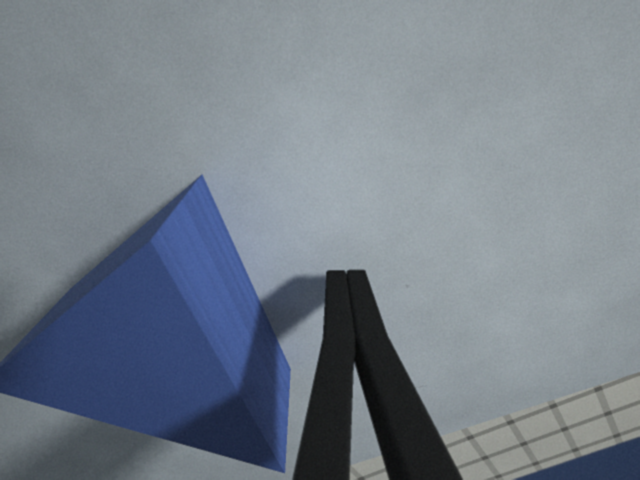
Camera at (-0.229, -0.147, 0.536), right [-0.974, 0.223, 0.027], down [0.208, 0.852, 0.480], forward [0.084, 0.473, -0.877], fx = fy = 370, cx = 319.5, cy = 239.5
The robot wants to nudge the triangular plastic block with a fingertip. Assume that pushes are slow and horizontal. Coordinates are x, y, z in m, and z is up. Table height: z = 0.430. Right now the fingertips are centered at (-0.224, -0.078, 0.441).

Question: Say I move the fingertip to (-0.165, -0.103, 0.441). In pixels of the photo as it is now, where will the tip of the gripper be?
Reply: (132, 256)

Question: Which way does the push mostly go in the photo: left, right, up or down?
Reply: left

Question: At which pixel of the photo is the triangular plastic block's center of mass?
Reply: (174, 327)

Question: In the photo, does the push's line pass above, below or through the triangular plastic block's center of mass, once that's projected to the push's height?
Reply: Above it

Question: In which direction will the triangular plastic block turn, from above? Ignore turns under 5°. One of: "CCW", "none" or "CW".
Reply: CCW
